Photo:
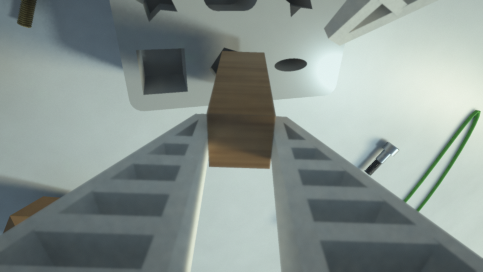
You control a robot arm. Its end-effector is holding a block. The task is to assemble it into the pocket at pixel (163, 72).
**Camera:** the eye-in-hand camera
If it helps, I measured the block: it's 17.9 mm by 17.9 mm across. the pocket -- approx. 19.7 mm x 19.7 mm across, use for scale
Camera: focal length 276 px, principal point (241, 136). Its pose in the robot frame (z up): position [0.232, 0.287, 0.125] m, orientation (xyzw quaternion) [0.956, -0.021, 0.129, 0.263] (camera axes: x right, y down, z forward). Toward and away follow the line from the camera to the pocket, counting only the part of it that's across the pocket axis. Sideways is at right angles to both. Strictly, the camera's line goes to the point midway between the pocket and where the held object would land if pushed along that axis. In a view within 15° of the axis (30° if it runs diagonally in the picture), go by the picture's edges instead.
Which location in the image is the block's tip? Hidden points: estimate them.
(242, 71)
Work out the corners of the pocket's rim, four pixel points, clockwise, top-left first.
(135, 50), (184, 48), (187, 91), (143, 94)
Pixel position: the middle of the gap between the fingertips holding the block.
(240, 122)
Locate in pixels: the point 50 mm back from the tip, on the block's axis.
(240, 133)
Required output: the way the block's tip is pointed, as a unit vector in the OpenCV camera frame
[0.02, -0.55, 0.84]
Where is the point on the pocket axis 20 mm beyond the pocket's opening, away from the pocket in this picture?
(164, 88)
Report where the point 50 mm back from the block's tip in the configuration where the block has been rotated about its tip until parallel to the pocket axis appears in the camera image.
(287, 124)
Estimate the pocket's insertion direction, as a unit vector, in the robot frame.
[0.00, 0.00, -1.00]
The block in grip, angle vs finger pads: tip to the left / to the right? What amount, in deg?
0°
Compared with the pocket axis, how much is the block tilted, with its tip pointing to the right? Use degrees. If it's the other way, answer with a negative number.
+16
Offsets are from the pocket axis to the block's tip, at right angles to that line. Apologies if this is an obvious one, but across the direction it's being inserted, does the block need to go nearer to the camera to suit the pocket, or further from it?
nearer
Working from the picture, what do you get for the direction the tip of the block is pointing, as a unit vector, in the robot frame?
[0.27, 0.05, -0.96]
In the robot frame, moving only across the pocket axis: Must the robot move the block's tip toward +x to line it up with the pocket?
no
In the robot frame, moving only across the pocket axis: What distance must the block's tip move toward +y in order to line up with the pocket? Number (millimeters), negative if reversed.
-0.8
